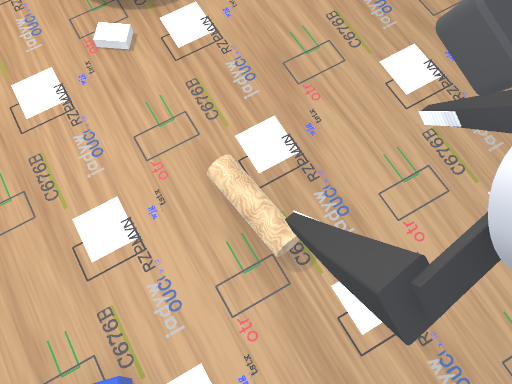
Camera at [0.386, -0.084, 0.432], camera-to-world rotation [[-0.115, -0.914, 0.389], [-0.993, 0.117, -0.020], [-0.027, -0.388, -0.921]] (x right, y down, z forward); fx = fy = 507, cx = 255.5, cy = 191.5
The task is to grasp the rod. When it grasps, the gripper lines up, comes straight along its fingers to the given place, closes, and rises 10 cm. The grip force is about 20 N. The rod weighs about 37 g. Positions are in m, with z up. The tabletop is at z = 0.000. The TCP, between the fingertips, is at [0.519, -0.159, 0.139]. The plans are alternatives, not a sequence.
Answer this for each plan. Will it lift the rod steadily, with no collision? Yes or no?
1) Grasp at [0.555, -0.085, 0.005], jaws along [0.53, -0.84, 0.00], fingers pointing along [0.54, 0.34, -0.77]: Yes
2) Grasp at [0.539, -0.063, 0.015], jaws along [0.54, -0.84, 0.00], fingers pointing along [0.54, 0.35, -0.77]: Yes
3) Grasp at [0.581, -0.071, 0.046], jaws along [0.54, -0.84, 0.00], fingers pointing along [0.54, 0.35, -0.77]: No
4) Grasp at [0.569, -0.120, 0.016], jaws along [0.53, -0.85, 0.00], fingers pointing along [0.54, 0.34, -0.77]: Yes
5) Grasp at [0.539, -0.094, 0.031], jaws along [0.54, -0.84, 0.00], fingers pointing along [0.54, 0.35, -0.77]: No
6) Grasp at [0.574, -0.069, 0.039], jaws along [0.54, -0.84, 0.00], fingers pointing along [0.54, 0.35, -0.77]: No
